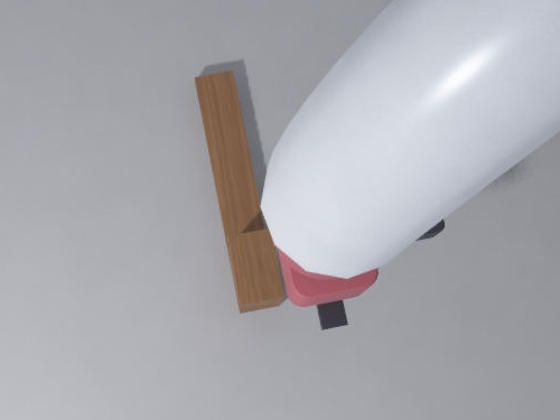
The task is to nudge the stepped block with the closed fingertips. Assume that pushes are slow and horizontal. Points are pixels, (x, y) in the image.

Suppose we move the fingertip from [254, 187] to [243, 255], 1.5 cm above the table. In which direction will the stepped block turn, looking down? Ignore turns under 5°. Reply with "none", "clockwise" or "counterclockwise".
none
